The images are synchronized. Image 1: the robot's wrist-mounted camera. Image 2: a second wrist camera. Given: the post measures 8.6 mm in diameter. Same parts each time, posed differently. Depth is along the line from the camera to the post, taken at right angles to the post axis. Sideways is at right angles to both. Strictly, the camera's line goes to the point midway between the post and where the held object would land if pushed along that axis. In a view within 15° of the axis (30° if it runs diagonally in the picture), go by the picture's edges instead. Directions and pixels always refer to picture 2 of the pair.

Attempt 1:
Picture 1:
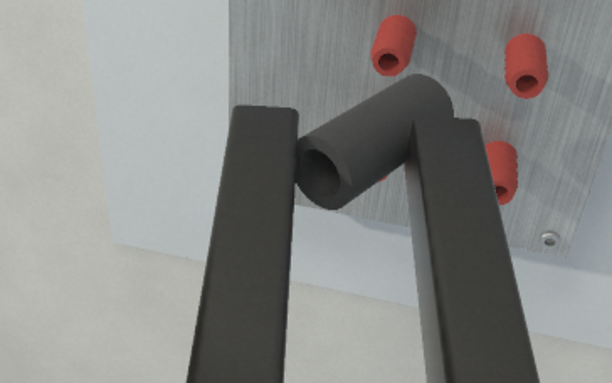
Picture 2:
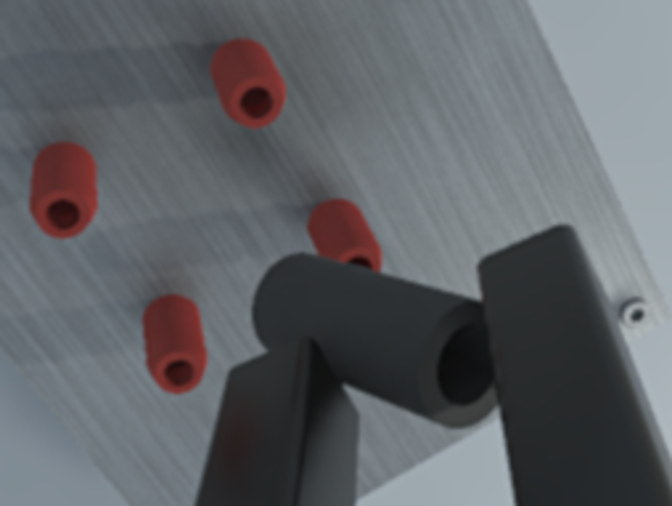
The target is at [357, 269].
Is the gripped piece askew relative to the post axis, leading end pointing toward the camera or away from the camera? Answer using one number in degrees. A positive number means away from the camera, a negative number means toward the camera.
3

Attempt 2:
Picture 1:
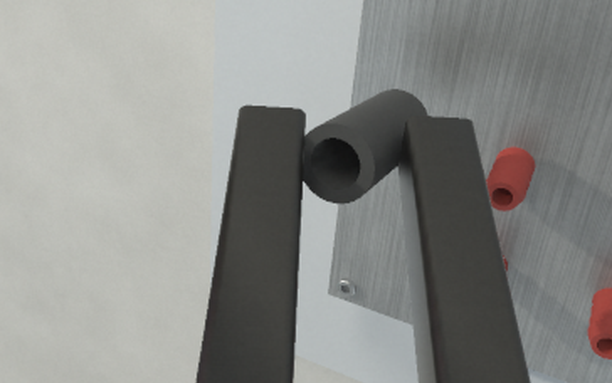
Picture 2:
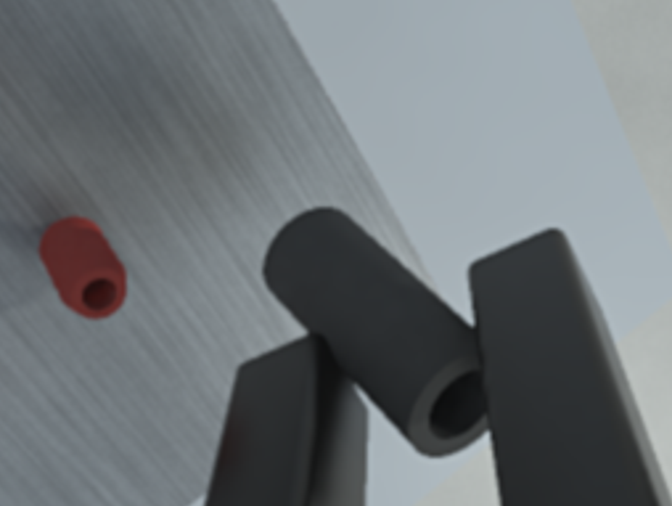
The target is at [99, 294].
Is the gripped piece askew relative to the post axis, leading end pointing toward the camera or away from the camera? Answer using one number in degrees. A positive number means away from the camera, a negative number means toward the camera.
-11

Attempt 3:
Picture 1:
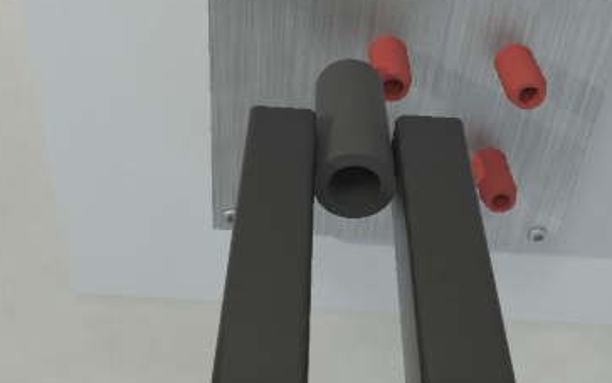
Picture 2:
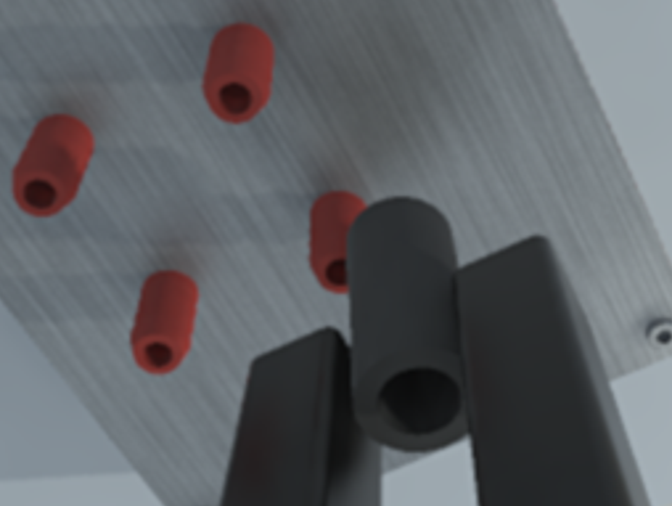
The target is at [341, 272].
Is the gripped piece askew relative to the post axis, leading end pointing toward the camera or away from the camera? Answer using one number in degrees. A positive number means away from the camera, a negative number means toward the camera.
0
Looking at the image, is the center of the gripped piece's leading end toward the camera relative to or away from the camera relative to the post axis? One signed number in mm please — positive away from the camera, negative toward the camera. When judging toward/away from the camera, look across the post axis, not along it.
-4.0
